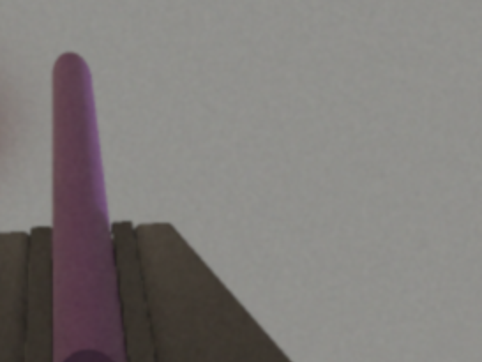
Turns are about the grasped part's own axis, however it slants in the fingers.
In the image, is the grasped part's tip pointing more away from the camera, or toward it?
Away
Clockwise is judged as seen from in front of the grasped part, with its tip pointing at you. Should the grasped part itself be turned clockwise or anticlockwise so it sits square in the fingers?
Anticlockwise
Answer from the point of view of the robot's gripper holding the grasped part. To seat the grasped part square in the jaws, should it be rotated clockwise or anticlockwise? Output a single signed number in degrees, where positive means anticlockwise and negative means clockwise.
-6
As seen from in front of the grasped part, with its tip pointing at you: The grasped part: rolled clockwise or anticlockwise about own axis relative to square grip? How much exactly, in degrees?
Clockwise, 6°
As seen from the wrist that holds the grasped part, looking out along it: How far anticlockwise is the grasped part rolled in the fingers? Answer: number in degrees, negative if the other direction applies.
6
